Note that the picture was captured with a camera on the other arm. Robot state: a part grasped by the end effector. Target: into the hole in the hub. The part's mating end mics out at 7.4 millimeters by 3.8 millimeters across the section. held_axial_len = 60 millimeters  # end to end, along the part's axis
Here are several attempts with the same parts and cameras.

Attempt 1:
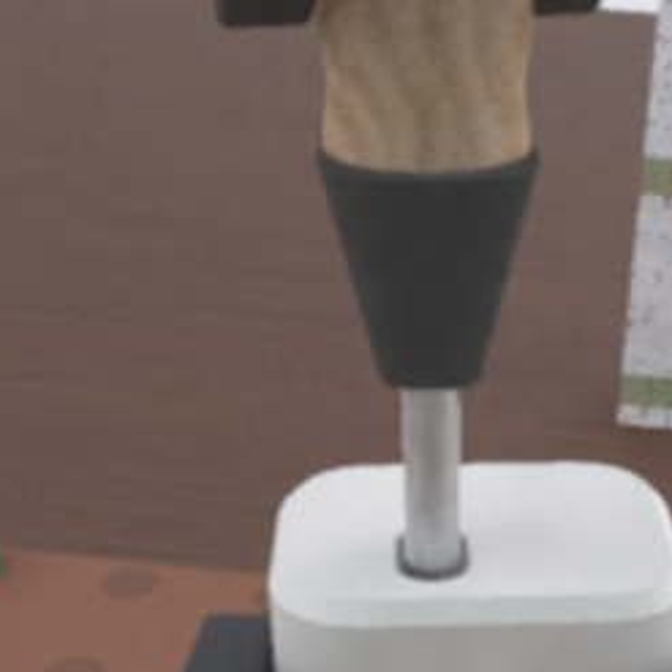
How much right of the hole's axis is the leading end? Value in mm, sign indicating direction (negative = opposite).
0.0
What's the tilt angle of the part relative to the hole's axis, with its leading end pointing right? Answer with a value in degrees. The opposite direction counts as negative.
0
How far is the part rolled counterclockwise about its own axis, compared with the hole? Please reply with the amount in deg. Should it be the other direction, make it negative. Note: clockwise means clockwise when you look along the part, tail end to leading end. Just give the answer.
0
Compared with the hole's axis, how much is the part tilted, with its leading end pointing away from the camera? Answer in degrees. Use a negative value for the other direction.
0

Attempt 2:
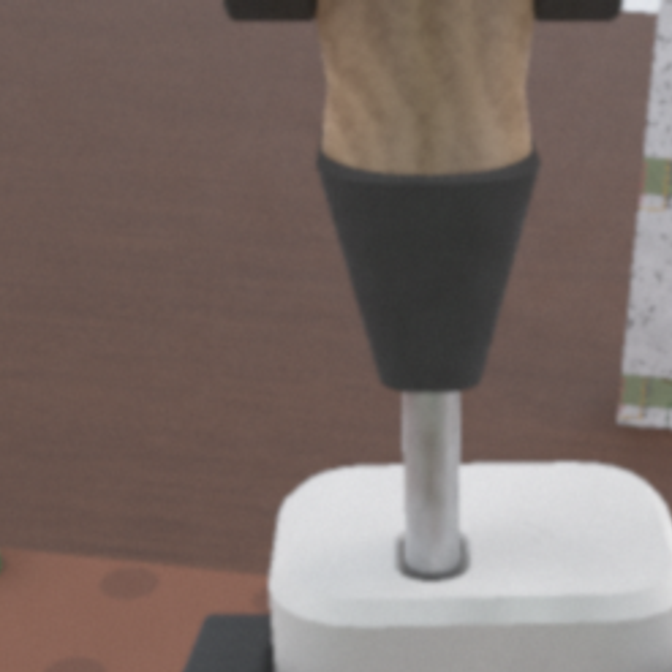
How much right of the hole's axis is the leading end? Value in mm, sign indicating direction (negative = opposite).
0.0
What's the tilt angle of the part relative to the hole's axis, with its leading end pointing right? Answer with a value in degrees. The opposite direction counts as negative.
0
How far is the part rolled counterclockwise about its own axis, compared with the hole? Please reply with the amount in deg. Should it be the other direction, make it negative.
0
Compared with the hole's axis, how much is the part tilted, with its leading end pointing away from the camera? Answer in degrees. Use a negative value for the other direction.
0

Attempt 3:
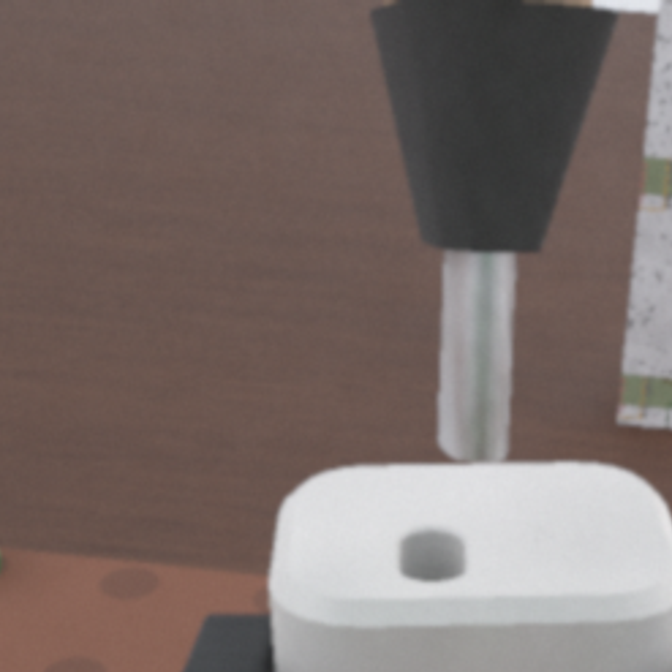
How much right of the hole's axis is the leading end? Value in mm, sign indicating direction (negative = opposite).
2.8
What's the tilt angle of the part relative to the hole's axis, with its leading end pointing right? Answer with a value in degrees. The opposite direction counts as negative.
-2
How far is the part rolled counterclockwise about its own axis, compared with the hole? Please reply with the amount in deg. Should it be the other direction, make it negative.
12
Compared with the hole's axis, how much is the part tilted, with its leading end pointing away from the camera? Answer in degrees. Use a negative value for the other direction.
-11

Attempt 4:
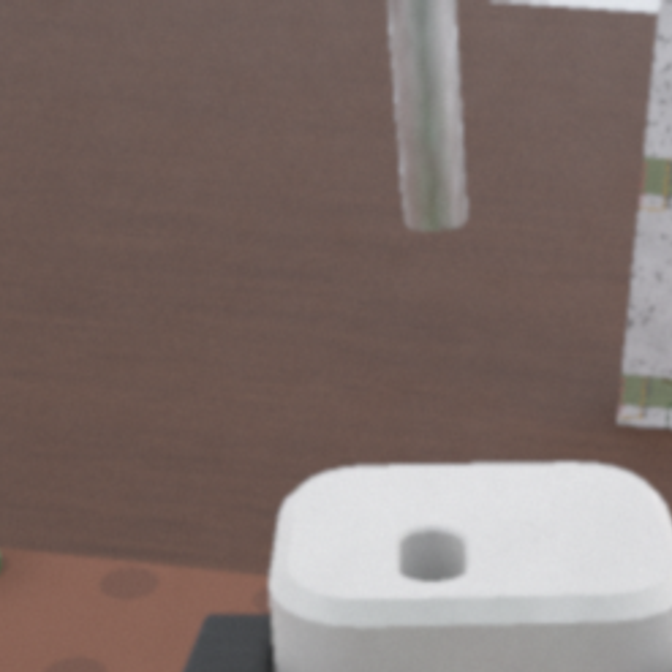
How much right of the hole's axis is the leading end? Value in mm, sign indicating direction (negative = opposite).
0.4
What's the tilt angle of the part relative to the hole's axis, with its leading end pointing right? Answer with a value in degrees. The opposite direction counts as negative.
3
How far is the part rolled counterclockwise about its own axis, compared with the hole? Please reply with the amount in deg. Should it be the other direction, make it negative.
1
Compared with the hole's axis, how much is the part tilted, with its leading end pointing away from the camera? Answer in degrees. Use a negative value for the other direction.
0
